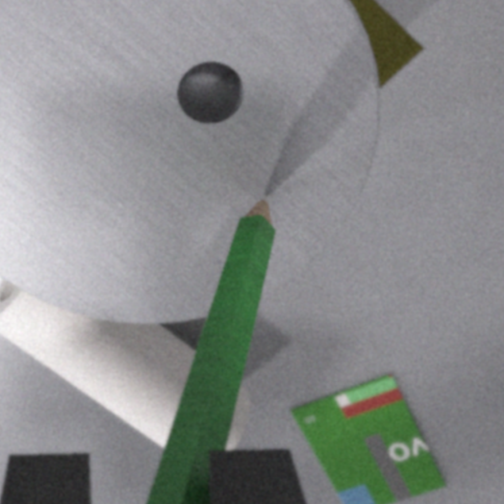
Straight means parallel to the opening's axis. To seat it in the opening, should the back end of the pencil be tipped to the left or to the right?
right
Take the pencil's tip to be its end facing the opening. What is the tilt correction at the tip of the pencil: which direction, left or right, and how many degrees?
Left, 14°
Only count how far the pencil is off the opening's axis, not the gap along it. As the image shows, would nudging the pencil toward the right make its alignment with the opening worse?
Yes
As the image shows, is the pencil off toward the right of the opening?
Yes
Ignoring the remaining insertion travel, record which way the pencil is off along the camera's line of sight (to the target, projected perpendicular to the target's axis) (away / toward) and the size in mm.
Away, 27.6 mm
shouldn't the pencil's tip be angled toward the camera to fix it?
yes
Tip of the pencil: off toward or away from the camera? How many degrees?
Away, 4°
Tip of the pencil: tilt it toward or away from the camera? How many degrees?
Toward, 4°
